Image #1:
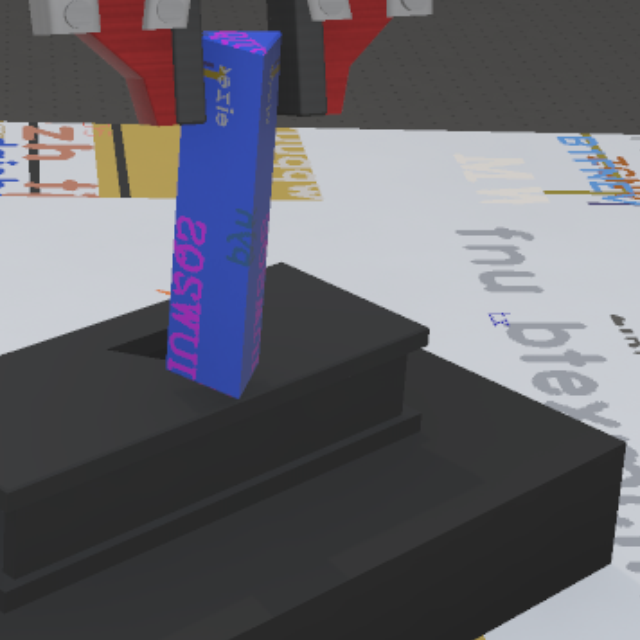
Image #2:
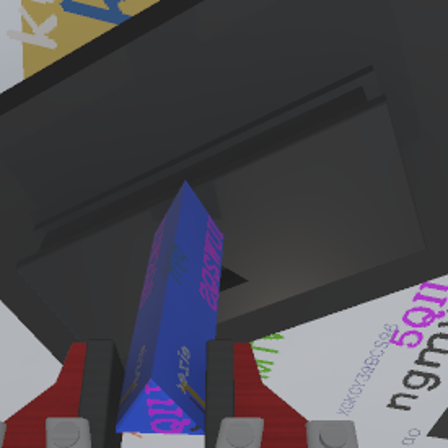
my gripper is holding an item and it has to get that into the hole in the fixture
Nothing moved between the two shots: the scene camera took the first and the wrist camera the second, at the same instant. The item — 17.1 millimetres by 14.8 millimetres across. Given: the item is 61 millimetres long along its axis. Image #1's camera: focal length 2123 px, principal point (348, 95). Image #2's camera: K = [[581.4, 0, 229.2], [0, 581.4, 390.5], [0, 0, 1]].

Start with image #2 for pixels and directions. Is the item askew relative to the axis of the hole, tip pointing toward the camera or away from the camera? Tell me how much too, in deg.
Toward, 3 degrees

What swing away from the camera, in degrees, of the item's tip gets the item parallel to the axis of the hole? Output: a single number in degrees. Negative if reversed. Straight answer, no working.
+3
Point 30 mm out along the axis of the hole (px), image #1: (171, 192)
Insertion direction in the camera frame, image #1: [-0.07, 0.95, 0.31]
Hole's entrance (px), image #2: (209, 278)
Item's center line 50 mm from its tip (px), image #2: (163, 370)
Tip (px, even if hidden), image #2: (188, 216)
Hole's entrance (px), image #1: (163, 346)

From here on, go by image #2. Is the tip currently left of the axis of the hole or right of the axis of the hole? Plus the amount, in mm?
Left, 6.9 mm

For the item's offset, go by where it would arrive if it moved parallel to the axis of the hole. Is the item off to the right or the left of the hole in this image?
The left

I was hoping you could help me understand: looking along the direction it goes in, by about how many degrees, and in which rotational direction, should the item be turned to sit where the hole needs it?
26° counterclockwise

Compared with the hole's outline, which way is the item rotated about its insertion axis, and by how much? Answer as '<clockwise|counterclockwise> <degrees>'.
clockwise 26
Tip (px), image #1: (221, 378)

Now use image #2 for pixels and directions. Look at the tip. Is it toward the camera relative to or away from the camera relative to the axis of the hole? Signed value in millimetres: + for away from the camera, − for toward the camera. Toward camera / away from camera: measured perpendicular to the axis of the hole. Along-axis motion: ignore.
-19.0

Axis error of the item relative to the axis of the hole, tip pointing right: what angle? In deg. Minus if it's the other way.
+1
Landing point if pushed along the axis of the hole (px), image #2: (188, 211)
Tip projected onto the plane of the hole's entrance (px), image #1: (220, 391)

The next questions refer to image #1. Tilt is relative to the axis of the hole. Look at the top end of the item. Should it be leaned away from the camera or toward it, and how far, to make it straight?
Toward the camera, 3 degrees

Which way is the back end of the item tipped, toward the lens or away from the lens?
Away from the lens

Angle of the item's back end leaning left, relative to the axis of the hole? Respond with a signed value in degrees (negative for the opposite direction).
-1
